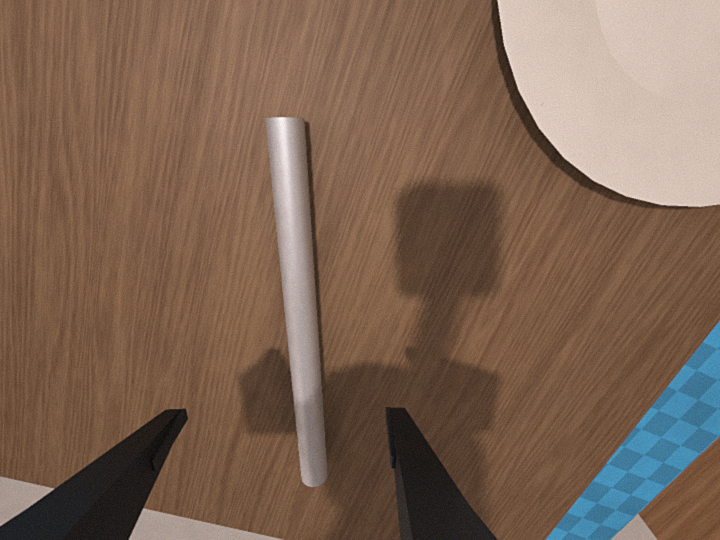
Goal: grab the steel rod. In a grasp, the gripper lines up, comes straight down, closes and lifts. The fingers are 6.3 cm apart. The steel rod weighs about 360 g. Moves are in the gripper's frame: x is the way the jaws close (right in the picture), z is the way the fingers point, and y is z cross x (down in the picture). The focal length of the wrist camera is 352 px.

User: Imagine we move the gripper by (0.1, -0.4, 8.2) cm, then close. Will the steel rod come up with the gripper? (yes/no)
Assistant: yes
